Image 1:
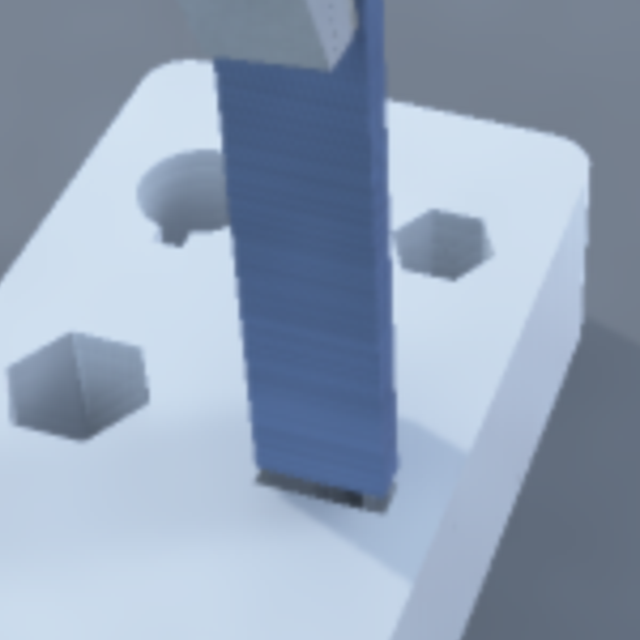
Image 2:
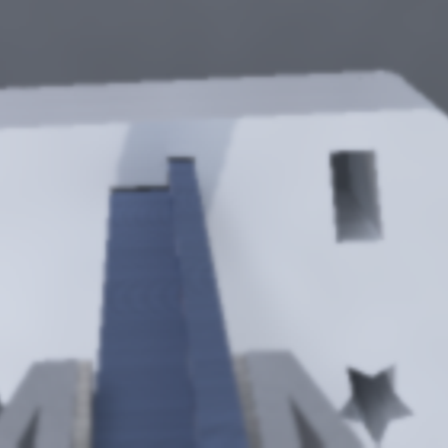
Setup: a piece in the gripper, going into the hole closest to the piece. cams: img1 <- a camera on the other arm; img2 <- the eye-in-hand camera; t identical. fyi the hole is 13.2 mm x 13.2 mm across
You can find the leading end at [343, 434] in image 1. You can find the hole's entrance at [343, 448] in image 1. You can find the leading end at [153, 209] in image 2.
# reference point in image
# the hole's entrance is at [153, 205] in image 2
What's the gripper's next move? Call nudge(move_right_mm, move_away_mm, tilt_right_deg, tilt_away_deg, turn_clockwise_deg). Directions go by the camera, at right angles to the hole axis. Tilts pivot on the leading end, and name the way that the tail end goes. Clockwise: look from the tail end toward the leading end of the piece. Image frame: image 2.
nudge(0.1, 0.1, 0, 0, 0)
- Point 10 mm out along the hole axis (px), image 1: [339, 377]
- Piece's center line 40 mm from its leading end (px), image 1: [324, 111]
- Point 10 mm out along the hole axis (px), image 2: [155, 230]
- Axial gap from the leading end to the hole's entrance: 2.1 mm
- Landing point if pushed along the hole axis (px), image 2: [153, 204]
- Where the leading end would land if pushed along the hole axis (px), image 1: [344, 448]
